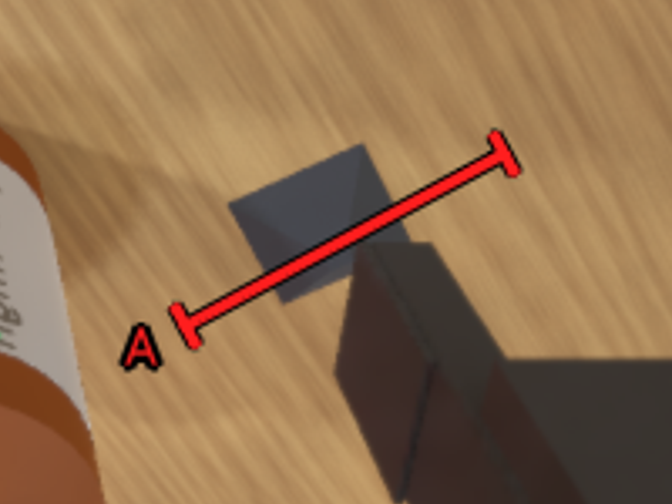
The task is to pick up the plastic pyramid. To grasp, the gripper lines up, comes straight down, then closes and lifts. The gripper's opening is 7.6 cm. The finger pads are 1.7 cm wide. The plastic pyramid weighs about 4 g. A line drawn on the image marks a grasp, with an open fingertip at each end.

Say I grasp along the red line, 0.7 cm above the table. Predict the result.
It slips out of the fingers as they lift.
